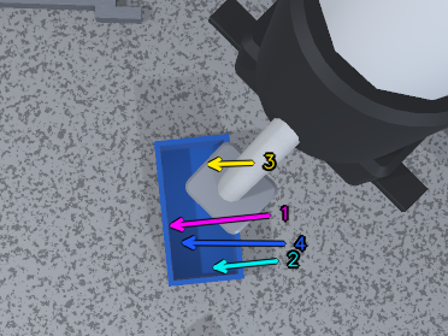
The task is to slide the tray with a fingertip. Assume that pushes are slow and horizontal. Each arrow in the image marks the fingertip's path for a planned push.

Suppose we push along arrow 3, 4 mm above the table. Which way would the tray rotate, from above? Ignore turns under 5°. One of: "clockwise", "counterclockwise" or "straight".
counterclockwise
